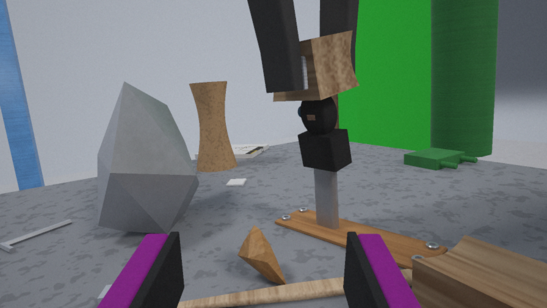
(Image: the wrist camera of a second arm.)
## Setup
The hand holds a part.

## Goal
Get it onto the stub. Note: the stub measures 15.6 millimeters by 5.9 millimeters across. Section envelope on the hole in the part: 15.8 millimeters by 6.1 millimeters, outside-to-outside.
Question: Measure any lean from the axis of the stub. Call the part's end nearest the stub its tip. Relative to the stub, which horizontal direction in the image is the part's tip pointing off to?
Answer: Right
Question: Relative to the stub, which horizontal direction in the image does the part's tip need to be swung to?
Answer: Left
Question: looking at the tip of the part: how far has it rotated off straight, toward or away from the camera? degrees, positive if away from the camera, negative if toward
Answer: +7°
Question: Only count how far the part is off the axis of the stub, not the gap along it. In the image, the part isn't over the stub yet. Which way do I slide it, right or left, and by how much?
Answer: Left, 1.3 mm
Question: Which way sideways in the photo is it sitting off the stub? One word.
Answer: right
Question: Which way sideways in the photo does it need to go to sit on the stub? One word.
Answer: left
